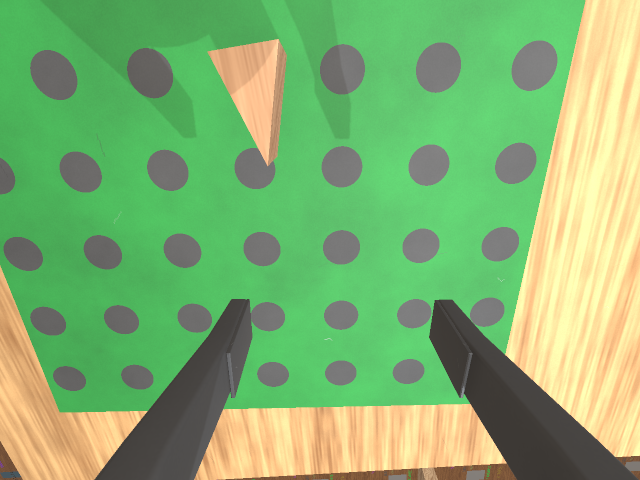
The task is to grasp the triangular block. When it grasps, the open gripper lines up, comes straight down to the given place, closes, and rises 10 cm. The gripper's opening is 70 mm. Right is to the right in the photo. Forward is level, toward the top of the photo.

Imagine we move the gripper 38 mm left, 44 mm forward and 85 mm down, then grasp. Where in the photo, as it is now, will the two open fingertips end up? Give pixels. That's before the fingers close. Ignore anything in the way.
(206, 168) and (327, 169)

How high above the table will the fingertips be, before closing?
17 mm

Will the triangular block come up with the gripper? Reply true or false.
true

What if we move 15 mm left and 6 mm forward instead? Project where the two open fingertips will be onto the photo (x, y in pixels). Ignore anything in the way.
(209, 304) and (393, 305)

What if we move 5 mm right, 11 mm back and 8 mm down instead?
(268, 330) and (433, 331)
